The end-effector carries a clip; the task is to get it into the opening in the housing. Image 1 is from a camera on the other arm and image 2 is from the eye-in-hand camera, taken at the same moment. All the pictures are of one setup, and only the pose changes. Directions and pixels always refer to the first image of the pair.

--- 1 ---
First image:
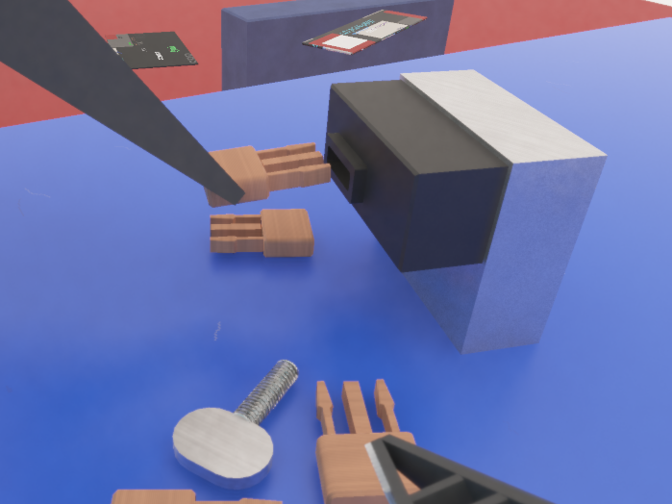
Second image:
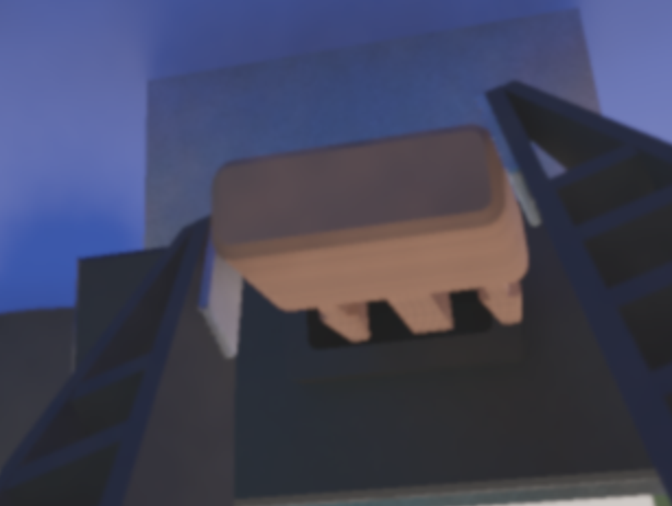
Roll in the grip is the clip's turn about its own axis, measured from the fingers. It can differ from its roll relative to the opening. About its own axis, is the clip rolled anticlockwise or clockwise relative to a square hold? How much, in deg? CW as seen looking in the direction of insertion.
clockwise, 14.8°

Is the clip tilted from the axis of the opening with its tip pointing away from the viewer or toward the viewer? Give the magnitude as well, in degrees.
toward, 3.7°

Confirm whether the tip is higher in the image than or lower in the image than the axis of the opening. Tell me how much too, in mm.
higher, 2.3 mm

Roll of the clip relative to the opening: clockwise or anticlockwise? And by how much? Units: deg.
anticlockwise, 0.7°

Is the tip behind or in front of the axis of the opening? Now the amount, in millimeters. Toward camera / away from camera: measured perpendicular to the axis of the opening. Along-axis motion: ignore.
behind, 4.3 mm

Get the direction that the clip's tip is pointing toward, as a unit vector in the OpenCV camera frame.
[0.98, -0.18, 0.12]

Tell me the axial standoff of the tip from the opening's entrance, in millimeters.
3.8 mm

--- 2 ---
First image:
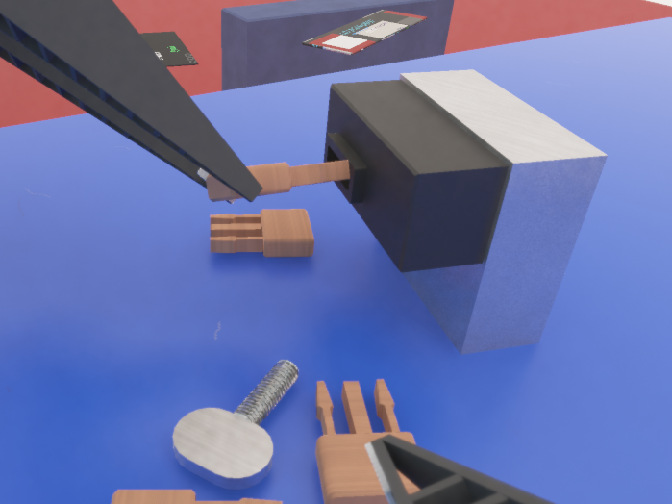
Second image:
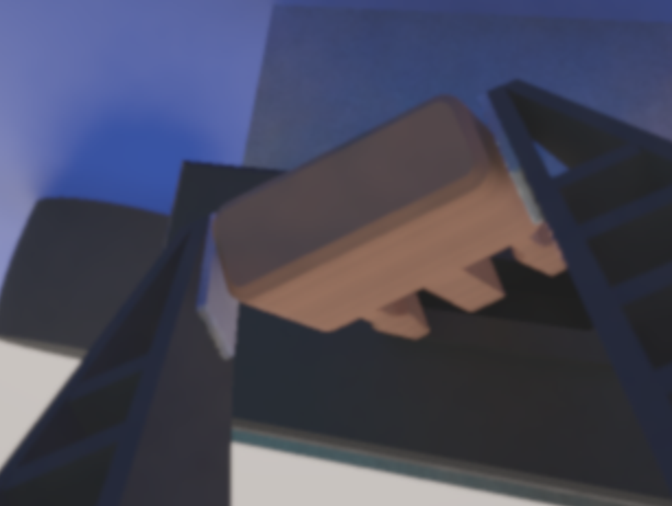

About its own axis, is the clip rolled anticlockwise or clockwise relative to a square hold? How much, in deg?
clockwise, 0.1°

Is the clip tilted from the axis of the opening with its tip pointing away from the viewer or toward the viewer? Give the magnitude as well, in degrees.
away, 8.3°

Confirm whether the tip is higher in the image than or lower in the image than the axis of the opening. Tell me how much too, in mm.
lower, 1.3 mm

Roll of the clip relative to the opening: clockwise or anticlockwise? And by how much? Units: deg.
anticlockwise, 28.8°

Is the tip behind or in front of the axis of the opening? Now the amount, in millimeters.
in front, 1.5 mm

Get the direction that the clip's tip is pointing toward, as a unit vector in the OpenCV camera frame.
[0.93, -0.18, 0.33]

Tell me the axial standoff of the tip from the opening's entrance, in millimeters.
1.7 mm

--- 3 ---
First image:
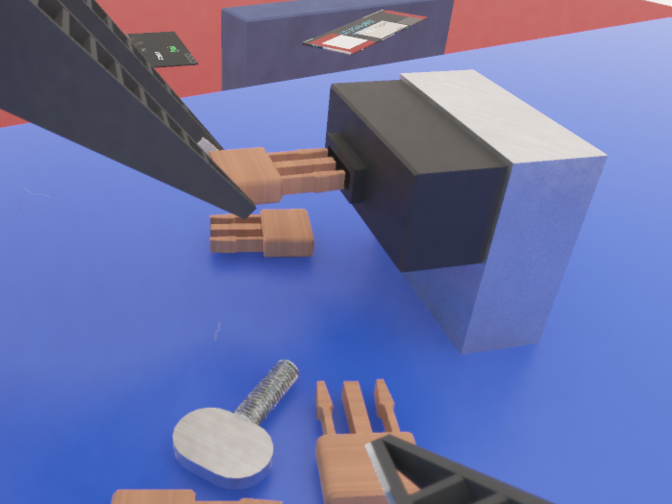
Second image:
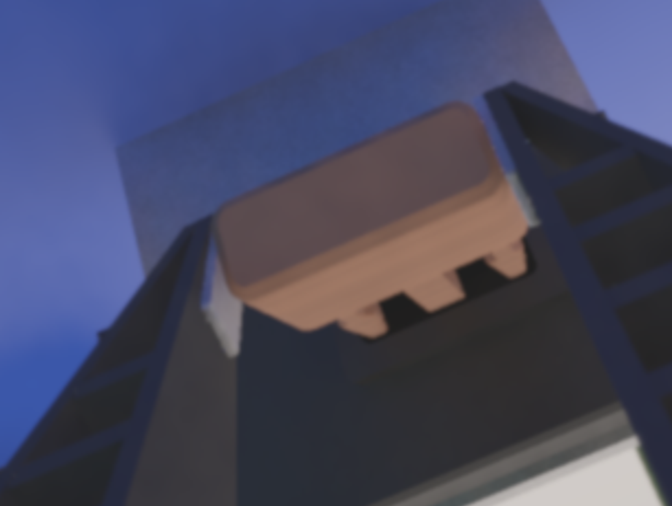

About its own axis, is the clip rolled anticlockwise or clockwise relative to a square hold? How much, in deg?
0.0°

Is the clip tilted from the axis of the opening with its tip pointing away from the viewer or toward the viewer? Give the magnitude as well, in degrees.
toward, 0.3°

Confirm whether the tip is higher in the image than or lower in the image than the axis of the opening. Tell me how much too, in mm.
lower, 0.1 mm

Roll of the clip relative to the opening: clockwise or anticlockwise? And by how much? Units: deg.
0.0°

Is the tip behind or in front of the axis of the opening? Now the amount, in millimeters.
0.0 mm

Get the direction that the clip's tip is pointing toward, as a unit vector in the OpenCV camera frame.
[0.97, -0.12, 0.19]

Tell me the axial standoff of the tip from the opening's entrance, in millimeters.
1.2 mm

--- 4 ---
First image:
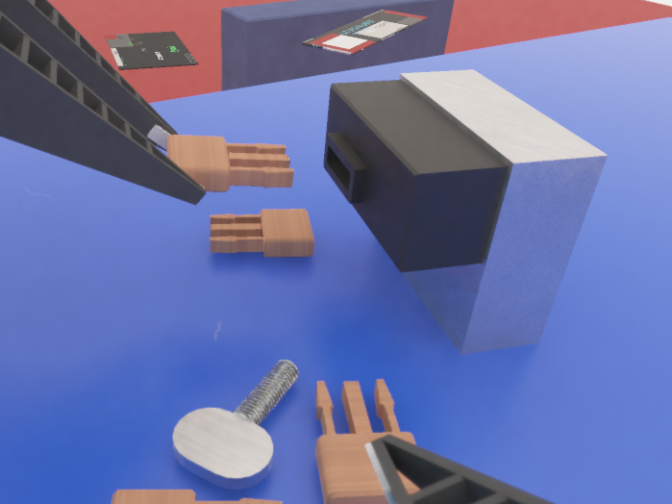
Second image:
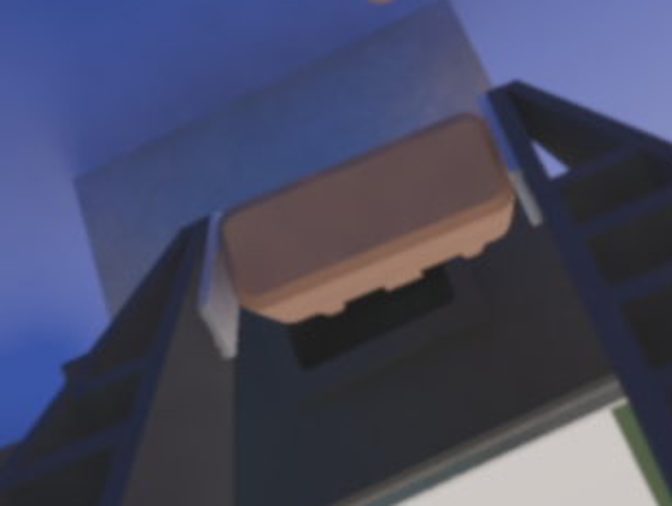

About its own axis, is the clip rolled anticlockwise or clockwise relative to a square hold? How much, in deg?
clockwise, 0.2°

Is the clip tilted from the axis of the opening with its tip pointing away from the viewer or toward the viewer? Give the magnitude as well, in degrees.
toward, 3.8°

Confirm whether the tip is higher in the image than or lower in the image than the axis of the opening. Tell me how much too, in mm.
higher, 1.9 mm

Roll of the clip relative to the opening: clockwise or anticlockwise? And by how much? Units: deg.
clockwise, 2.0°

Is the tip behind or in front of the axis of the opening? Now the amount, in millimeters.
behind, 7.6 mm

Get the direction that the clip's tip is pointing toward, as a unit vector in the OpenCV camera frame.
[0.99, 0.00, 0.15]

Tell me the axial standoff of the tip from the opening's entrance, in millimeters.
14.5 mm
